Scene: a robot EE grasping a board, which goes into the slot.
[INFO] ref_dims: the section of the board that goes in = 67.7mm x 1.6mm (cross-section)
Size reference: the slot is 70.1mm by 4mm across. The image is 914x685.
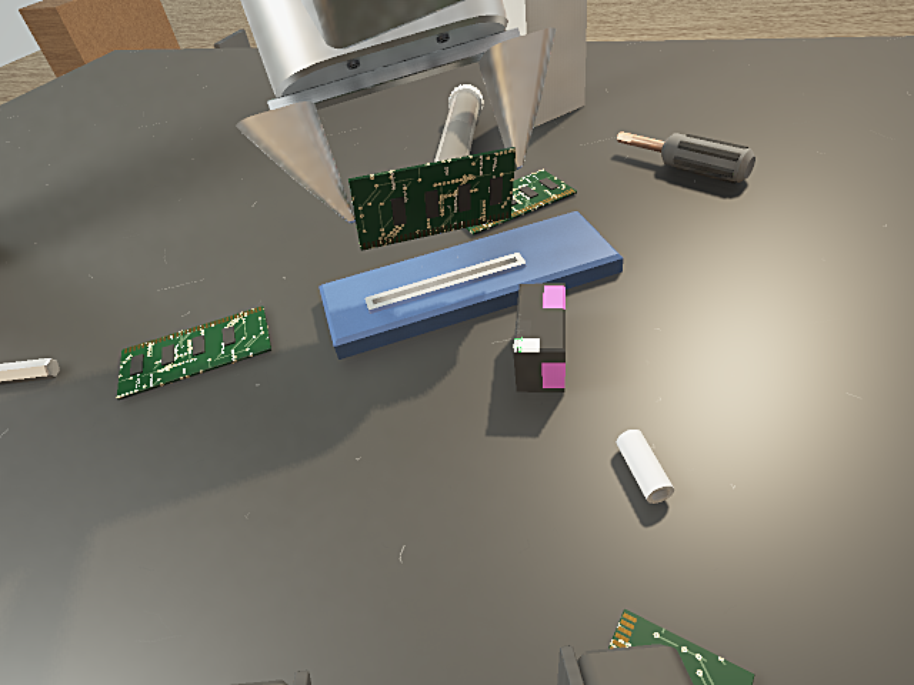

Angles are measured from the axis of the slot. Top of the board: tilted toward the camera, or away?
Toward

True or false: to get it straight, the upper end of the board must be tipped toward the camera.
False

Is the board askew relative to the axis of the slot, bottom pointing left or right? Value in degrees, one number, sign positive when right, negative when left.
-6

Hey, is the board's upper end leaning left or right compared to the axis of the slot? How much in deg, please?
Right, 6 degrees

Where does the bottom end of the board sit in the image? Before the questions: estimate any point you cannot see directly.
(437, 233)

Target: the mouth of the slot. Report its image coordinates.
(446, 280)

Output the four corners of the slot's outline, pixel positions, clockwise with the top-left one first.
(371, 299), (515, 256), (518, 261), (373, 304)

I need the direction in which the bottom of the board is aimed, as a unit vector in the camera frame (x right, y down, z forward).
[0.01, 0.66, 0.75]

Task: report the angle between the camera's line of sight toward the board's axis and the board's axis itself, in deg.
52 degrees

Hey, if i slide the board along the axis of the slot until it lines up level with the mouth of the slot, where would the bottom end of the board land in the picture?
(445, 279)

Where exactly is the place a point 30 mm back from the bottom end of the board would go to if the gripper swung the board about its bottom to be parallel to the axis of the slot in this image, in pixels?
(426, 169)
